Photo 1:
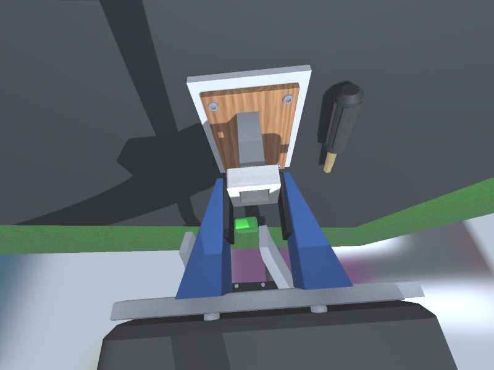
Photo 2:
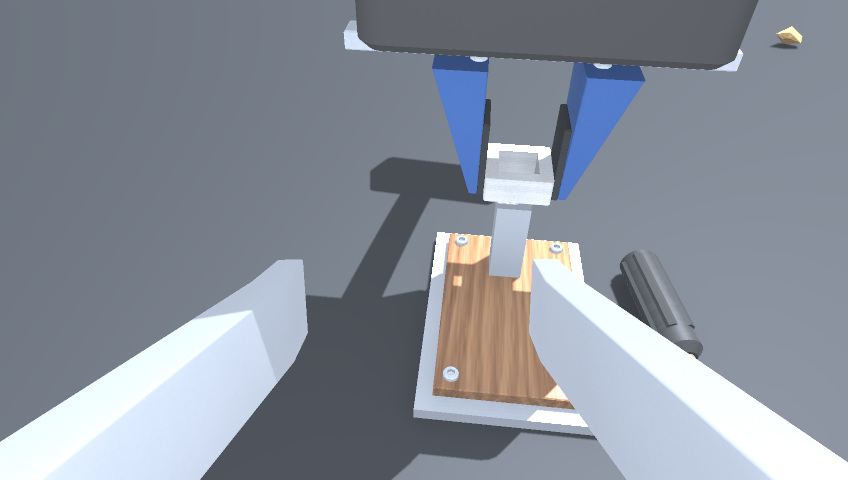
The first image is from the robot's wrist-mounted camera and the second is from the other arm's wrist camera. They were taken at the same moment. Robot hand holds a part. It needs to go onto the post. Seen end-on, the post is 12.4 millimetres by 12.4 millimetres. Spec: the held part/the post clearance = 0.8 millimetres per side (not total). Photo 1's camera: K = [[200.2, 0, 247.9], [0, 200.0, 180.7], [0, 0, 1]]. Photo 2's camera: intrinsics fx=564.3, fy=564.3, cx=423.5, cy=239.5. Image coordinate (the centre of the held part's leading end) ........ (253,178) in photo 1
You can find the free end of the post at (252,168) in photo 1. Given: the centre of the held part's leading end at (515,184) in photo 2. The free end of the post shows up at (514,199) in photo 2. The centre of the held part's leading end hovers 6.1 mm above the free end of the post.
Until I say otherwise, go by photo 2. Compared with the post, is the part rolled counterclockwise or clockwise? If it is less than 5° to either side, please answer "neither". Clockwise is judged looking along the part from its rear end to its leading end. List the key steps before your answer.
Across its leading end, its midline runs from (483,182) to (547,187)
Matched to the post, that would run from (483,182) to (547,187)
So it's rolled about 0°
Final answer: neither
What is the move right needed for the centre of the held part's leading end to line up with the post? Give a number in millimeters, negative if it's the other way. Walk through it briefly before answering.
Leading end at (515,184), post at (514,199)
Gap along the axis ≈ 6.1 mm
Pushed straight on, it lands at (513,198)
Its miss has a component of 0.8 px left
Scale that way ≈ 2.73 px/mm
Offset = 0.8 / 2.73 = 0.3 mm
Final answer: +0.3
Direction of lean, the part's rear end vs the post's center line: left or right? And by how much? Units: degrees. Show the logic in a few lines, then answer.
Leading end at (515,184)
10 mm back along its center line: (518,161)
If it were straight, that would be at (518,161)
The difference has a component of 0.0 px right
At about 2.87 px/mm, that's 0.0 / 2.87 = 0.0 mm
Its rear end leans asin(0.0 / 10) = 0° that way
Final answer: 0°
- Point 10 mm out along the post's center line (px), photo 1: (254,185)
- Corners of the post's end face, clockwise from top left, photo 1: (239,163), (264,160), (264,173), (241,175)
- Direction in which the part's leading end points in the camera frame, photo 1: [-0.07, -0.89, 0.46]
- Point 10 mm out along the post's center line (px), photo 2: (517,177)
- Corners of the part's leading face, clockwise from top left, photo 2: (484,165), (545,169), (549,206), (482,201)
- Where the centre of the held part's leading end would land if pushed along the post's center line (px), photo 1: (252,167)
